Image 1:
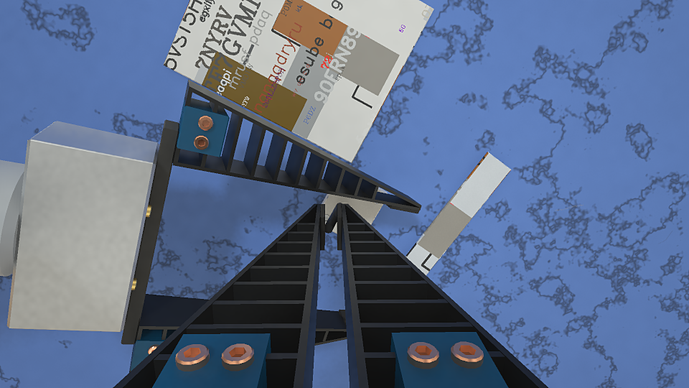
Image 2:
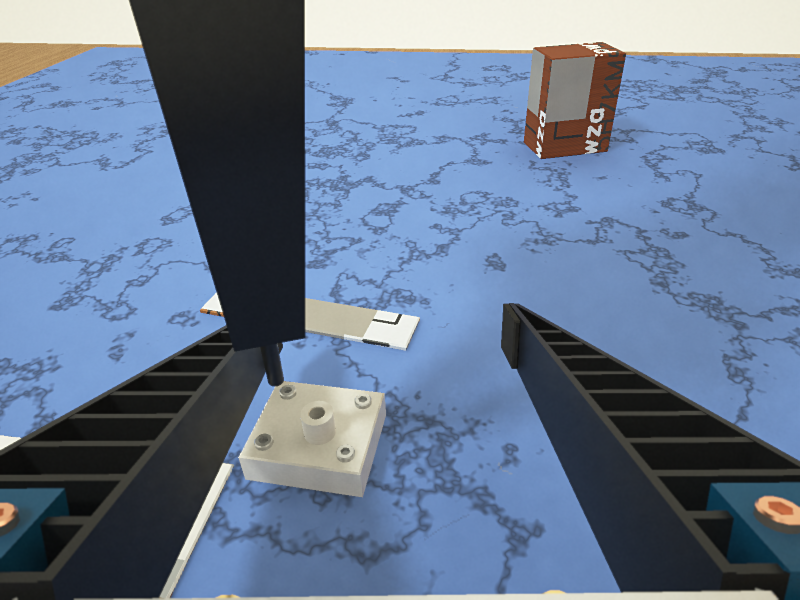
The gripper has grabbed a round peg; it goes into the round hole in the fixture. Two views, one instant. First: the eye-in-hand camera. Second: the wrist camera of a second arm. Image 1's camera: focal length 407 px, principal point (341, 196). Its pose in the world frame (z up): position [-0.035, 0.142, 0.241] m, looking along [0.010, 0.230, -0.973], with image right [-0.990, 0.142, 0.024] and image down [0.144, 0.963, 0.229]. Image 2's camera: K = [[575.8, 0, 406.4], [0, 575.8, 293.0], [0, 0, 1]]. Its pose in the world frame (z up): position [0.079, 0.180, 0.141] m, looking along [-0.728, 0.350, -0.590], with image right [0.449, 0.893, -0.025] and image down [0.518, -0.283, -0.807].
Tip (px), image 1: (339, 206)
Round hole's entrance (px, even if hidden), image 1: (344, 213)
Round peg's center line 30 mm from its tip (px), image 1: (330, 224)
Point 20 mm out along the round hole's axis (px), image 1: (345, 223)
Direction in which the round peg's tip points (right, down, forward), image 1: [0.13, -0.24, 0.96]
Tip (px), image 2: (275, 380)
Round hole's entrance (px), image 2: (316, 412)
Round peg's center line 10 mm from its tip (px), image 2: (270, 355)
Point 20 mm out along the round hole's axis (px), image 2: (307, 360)
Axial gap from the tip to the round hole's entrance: 18.6 mm
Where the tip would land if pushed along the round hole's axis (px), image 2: (286, 428)
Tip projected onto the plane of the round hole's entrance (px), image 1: (339, 198)

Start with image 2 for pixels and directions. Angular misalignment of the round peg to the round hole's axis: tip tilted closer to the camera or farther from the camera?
Farther

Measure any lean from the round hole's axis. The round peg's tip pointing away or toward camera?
away

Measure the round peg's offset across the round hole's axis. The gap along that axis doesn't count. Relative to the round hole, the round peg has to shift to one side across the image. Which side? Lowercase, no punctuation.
right

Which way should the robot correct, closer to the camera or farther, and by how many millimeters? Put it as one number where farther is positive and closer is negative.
+3.3 mm

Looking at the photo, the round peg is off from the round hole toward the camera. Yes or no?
Yes

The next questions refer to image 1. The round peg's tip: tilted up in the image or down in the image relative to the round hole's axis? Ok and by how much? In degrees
Up, 1 deg

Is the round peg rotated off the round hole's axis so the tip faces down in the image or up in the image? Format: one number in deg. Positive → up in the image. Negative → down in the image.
1
